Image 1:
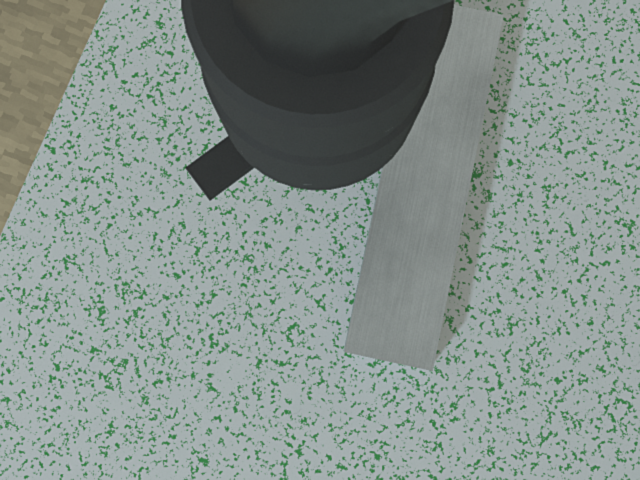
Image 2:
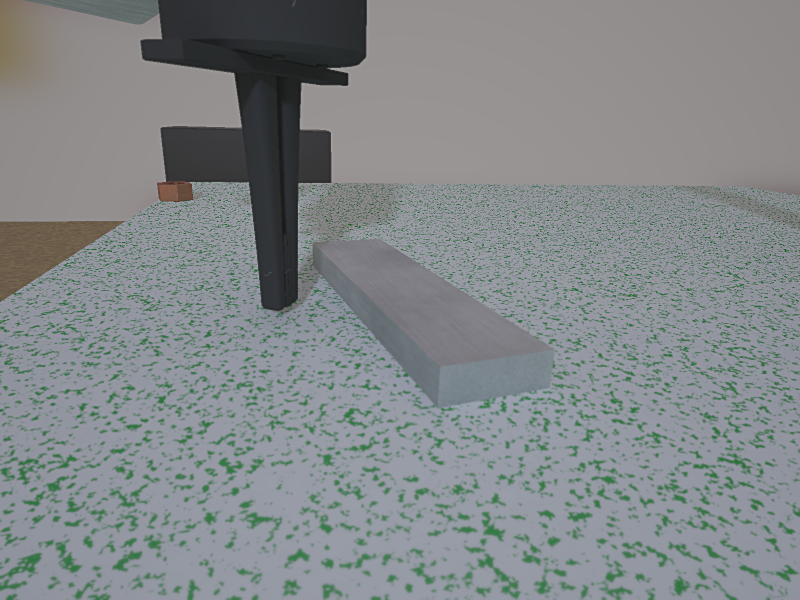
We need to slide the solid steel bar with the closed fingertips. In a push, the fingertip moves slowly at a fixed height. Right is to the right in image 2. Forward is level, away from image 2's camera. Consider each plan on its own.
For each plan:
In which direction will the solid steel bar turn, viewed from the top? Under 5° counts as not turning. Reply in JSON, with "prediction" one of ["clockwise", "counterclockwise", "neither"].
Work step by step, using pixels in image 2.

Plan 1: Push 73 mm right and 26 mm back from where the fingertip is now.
Center of mass: (399, 295)
Path: (280, 304) to (440, 329)
Looking along the push, its line passes 31 mm right of the center of mass.
Pushing on the right turns it counterclockwise.
Answer: {"prediction": "counterclockwise"}

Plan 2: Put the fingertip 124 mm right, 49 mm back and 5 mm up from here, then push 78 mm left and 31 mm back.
Center of mass: (399, 295)
Path: (580, 344) to (369, 376)
Looking along the push, its line passes 83 mm left of the center of mass.
Pushing on the left turns it clockwise.
Answer: {"prediction": "clockwise"}

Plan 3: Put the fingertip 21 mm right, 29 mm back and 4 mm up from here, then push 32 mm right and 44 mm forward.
Center of mass: (399, 295)
Path: (315, 319) to (394, 289)
Looking along the push, its line passes 3 mm left of the center of mass.
That leaves almost no lever to turn it.
Answer: {"prediction": "neither"}

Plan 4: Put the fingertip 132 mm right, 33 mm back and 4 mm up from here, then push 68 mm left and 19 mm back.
Center of mass: (399, 295)
Path: (588, 332) to (424, 347)
Looking along the push, its line passes 65 mm left of the center of mass.
Pushing on the left turns it clockwise.
Answer: {"prediction": "clockwise"}

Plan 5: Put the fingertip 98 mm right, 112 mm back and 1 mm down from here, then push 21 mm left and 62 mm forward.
Center of mass: (399, 295)
Path: (556, 459) to (455, 358)
The line of the push goes through the center of mass.
That leaves almost no lever to turn it.
Answer: {"prediction": "neither"}

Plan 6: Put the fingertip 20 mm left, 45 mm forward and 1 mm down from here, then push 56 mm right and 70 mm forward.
Center of mass: (399, 295)
Path: (260, 277) to (370, 250)
Looking along the push, its line passes 79 mm left of the center of mass.
Pushing on the left turns it clockwise.
Answer: {"prediction": "clockwise"}
